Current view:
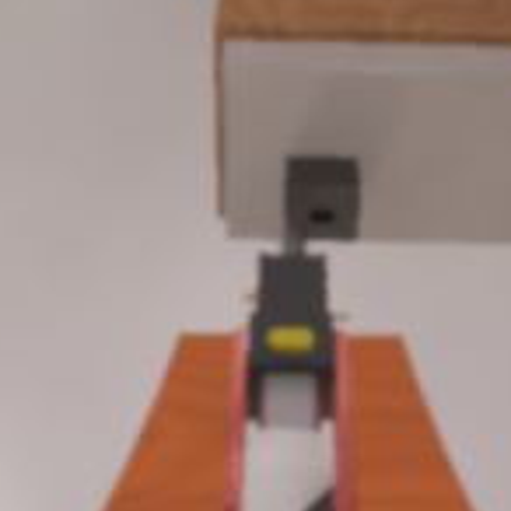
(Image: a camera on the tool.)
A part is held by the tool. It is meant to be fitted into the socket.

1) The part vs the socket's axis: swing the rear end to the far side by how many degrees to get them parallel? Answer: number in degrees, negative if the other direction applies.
-2

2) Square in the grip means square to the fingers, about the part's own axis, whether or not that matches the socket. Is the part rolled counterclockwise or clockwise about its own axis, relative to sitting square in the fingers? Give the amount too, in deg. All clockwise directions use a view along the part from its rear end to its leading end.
Hard to tell from this view: probably between 9° clockwise and 29° counterclockwise. A closer look or another angle would help.

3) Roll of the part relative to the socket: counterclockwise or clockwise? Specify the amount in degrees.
Unclear from this view: probably between 21° clockwise and 17° counterclockwise. I'd look again from closer, or from another side.
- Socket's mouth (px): (321, 216)
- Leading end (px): (293, 228)
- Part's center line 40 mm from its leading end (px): (289, 425)
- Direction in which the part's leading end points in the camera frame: [0.02, -0.62, 0.79]
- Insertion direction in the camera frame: [0.02, -0.59, 0.81]
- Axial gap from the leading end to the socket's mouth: 2.7 mm
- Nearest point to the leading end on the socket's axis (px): (322, 226)
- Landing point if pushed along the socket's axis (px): (293, 217)
